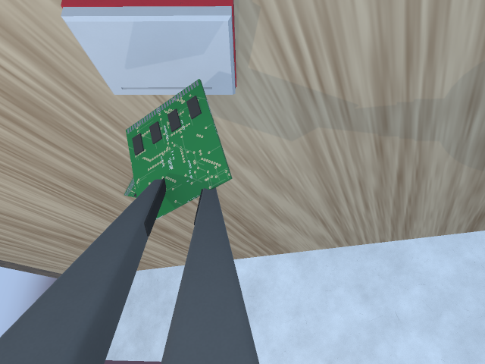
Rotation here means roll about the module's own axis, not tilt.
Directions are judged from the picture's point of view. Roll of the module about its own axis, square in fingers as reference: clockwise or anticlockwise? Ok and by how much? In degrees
Anticlockwise, 28 deg

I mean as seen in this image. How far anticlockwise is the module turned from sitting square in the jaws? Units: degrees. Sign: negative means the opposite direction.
28

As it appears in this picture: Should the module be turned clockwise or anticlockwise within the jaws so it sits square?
Clockwise
